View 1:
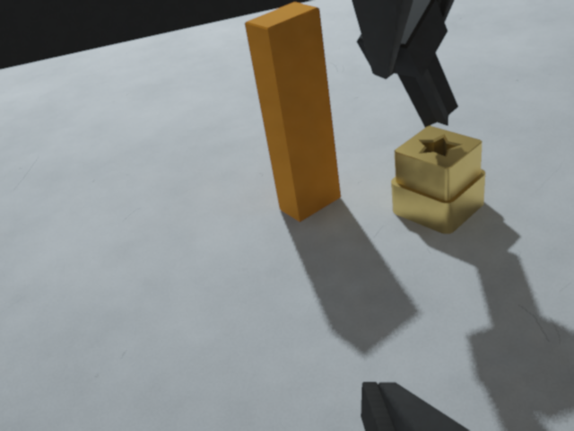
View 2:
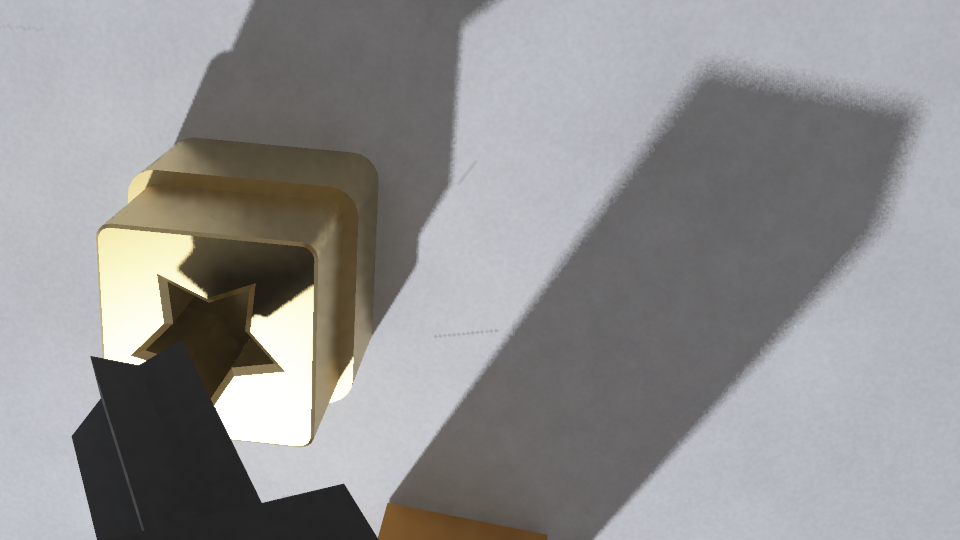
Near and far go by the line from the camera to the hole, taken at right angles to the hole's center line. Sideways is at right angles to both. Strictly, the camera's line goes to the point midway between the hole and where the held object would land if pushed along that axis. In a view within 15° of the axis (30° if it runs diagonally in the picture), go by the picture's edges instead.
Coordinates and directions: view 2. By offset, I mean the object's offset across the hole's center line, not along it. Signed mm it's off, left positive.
2.2 mm
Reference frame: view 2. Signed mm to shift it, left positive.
-2.2 mm
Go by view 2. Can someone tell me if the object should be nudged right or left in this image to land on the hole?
It should be nudged right.
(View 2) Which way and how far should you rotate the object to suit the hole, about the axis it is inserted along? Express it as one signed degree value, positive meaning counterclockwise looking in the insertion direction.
-4°
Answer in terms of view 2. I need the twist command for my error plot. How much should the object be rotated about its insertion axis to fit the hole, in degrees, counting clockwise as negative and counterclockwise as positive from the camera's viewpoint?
-4°
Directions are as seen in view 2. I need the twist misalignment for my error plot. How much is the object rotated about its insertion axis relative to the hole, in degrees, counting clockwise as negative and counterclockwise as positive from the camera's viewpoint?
4°
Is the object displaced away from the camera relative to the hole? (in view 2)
Yes
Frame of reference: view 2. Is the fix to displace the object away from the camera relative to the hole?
No
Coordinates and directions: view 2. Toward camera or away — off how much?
3.4 mm away from the camera.
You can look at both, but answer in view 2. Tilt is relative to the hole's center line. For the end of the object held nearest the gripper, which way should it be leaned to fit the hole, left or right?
left
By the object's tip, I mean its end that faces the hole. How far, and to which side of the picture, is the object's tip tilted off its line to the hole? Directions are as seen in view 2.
24° to the left
